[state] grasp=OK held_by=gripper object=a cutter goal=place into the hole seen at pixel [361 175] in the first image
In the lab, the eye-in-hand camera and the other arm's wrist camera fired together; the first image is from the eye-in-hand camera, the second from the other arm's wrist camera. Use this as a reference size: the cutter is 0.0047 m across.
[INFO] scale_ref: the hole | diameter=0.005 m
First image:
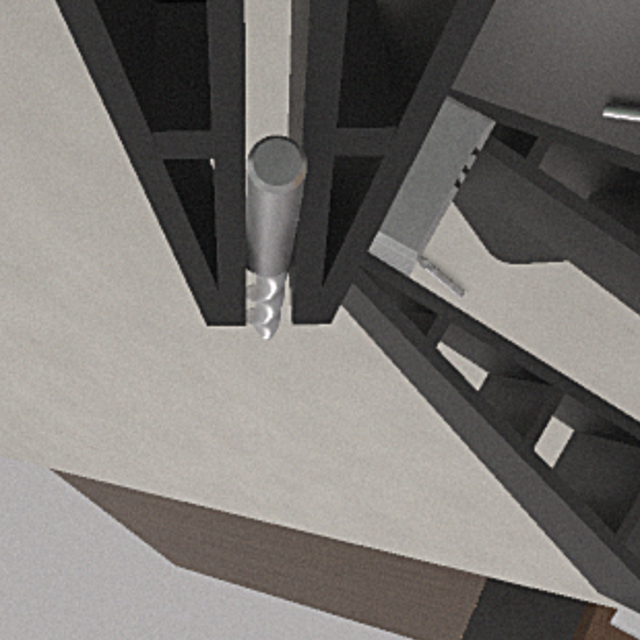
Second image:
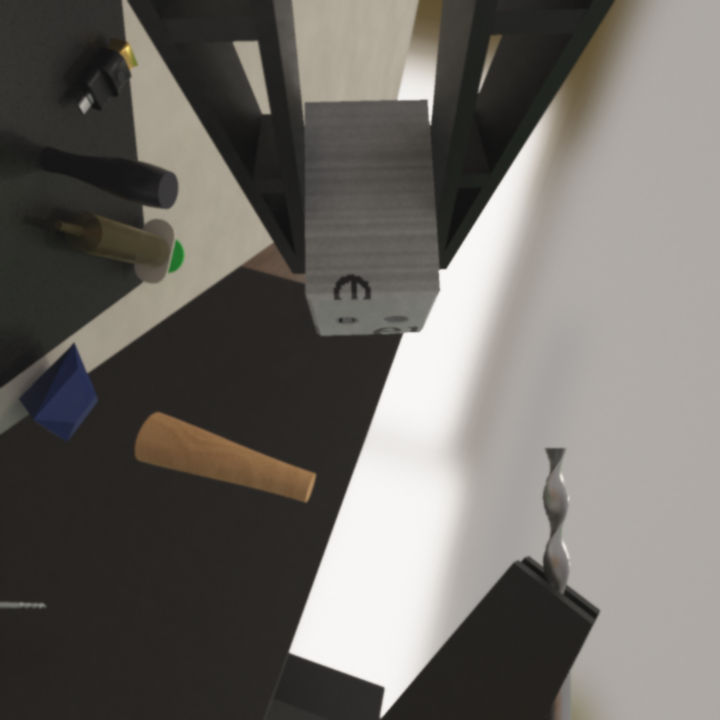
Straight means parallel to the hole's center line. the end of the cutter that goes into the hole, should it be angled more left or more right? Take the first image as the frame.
right
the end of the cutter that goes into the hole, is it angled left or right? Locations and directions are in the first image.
left
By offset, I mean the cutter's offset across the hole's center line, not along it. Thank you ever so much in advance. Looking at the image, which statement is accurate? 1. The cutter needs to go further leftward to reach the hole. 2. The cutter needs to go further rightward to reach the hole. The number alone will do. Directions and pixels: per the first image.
2
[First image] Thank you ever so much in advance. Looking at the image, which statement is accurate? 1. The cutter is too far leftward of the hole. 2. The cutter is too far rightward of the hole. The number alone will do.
1
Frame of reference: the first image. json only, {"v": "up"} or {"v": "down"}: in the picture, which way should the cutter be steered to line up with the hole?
{"v": "up"}
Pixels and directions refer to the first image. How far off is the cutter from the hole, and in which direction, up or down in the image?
26.4 mm down
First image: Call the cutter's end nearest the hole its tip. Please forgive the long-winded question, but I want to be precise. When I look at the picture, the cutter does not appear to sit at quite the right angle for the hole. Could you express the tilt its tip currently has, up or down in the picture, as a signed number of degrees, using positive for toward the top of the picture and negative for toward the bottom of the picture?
-5.2°
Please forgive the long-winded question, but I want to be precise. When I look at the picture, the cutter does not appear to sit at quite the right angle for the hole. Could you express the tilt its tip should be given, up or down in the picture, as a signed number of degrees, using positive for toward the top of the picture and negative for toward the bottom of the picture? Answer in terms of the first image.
+5.2°
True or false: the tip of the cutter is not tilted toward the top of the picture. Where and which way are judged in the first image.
True
